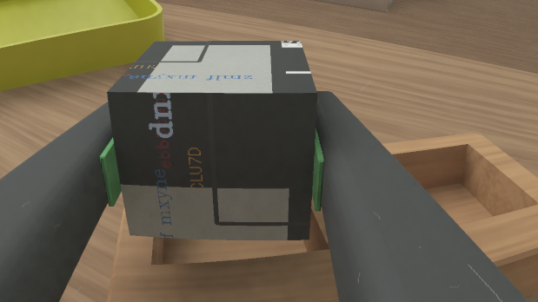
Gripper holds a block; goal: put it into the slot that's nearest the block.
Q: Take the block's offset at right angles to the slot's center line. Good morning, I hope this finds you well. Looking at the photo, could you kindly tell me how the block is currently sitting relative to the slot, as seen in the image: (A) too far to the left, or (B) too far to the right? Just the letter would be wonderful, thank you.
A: A

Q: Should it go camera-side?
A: No.

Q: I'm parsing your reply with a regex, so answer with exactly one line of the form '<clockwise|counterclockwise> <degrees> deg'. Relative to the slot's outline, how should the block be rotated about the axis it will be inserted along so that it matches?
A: counterclockwise 9.1 deg
